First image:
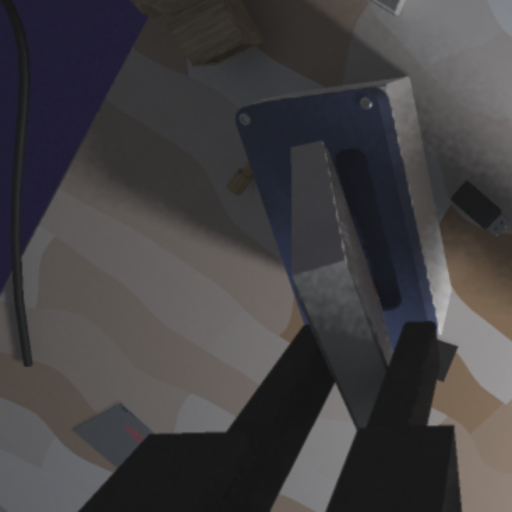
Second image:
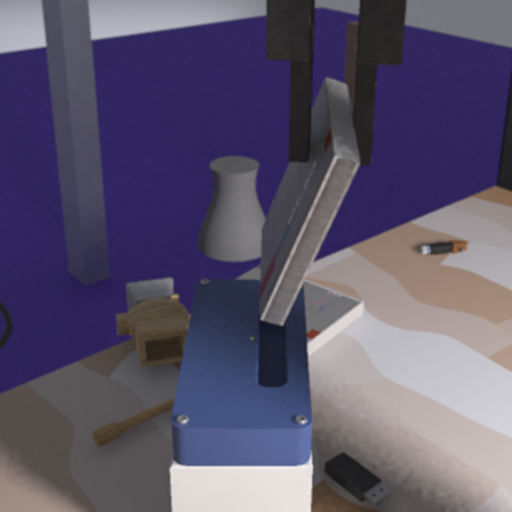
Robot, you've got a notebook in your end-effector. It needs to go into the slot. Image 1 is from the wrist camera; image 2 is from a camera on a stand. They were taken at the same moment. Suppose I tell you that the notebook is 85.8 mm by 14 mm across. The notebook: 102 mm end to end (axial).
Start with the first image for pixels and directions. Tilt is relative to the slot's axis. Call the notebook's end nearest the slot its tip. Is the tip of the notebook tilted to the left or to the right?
The tip is tilted to the left.
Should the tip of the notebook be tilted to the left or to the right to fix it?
The tip should be tilted to the right.
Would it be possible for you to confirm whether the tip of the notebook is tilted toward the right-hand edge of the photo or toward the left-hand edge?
It is tilted toward the left-hand edge.
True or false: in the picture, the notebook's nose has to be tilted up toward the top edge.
False
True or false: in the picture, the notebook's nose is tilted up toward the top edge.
True
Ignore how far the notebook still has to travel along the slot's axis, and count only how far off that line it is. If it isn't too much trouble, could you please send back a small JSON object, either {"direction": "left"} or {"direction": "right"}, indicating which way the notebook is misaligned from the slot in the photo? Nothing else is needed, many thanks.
{"direction": "left"}
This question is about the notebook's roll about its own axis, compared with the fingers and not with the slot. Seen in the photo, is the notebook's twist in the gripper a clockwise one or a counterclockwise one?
It's a counterclockwise twist.
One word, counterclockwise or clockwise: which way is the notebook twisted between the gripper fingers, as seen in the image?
counterclockwise
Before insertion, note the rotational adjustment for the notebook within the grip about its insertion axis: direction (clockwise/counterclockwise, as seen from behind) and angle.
Clockwise, 6°
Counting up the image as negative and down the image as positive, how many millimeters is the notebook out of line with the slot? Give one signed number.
-11.2 mm
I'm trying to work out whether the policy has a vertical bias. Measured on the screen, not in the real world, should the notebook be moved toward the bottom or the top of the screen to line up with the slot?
Bottom
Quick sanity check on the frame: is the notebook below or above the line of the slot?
Above
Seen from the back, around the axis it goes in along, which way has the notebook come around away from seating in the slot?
Counterclockwise
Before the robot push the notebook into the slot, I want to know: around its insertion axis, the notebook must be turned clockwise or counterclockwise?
Clockwise
